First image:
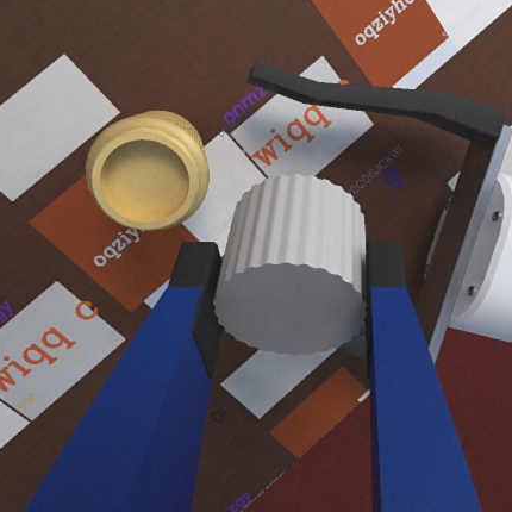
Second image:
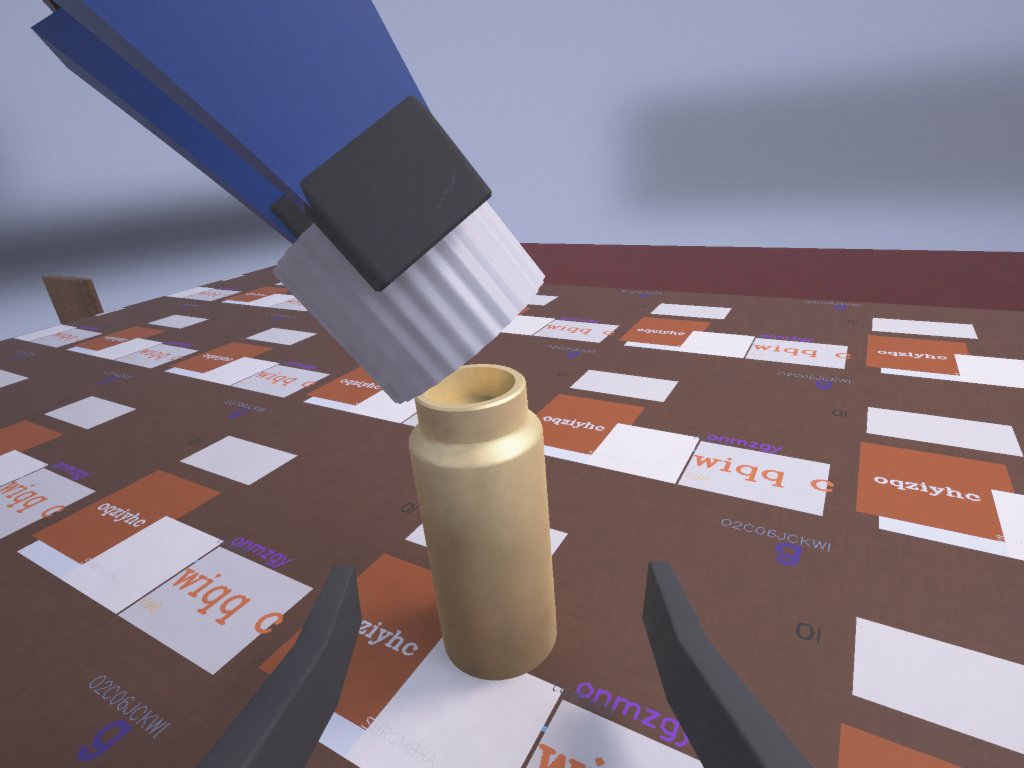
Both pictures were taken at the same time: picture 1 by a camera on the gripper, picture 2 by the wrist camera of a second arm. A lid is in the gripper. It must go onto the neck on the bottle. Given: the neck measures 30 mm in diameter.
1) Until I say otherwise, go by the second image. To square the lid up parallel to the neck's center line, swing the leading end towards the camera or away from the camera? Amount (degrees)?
8 degrees away
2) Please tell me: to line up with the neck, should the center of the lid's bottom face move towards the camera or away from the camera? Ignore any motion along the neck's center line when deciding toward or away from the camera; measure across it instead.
Away
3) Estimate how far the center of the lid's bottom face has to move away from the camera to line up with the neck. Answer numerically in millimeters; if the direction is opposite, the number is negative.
41.5
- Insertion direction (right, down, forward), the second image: [0.08, 0.91, 0.40]
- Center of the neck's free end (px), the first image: (145, 181)
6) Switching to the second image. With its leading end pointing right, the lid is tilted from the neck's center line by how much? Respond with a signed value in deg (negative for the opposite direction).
34
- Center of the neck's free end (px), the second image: (469, 384)
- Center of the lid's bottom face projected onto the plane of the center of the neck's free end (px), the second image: (483, 464)
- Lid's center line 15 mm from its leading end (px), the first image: (295, 266)
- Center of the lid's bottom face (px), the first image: (299, 225)
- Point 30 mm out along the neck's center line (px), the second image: (455, 273)
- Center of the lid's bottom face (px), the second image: (468, 336)
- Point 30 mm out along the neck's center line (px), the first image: (135, 200)
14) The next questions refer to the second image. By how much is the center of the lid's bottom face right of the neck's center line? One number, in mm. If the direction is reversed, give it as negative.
0.9
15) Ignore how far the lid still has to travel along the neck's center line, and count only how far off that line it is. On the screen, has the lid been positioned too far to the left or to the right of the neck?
It has been positioned too far to the right.
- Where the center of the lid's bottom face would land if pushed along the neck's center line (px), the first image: (283, 205)
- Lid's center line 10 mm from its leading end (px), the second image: (431, 294)
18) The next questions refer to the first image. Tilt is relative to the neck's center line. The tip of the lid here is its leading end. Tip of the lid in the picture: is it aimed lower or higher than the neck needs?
higher
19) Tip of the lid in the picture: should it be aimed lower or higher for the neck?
lower
